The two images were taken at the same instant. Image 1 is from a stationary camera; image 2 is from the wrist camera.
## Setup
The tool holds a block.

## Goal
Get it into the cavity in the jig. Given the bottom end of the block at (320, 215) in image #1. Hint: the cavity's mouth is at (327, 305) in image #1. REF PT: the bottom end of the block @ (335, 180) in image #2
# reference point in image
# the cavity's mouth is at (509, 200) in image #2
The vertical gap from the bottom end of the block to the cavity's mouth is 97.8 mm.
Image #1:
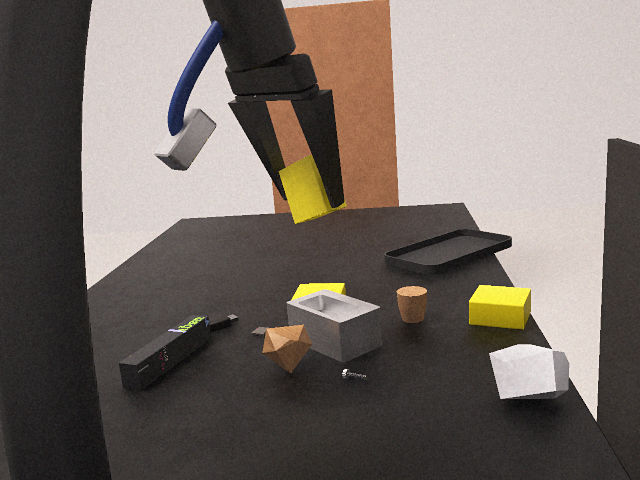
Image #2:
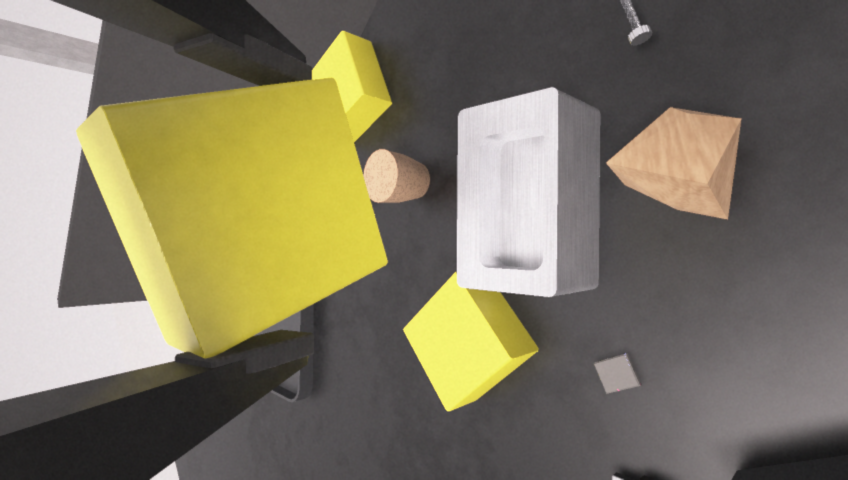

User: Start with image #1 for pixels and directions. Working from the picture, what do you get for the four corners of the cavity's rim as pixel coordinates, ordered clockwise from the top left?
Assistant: (296, 303), (321, 294), (360, 307), (334, 317)
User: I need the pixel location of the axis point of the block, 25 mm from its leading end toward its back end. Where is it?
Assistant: (313, 192)
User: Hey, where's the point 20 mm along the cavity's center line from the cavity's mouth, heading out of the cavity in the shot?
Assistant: (326, 287)
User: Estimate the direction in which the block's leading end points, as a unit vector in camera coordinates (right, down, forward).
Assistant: [0.30, 0.95, 0.00]
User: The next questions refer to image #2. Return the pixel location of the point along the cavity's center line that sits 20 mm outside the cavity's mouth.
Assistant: (483, 197)
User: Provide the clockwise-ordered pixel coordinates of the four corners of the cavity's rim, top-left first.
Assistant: (479, 137), (544, 125), (543, 271), (478, 267)
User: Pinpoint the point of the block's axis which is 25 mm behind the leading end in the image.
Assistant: (265, 202)
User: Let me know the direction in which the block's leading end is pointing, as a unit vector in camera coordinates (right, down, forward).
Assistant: [0.65, -0.34, 0.68]
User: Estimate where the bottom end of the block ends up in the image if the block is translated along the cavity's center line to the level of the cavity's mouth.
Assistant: (510, 199)
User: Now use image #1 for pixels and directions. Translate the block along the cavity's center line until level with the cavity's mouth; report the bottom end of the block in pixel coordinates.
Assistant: (327, 305)
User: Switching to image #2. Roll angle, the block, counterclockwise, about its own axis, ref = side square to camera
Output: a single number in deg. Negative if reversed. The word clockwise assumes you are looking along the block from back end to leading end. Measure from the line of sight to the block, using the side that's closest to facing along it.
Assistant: -4
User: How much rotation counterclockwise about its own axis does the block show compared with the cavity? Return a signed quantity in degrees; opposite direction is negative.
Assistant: 1
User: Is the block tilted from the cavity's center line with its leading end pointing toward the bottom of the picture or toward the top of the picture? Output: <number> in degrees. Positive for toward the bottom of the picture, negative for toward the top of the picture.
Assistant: -20
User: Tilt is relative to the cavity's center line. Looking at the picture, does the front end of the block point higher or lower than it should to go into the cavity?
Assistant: higher
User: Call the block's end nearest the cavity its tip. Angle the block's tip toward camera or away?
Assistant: toward
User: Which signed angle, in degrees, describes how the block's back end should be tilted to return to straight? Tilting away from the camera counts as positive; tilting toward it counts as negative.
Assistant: +4°
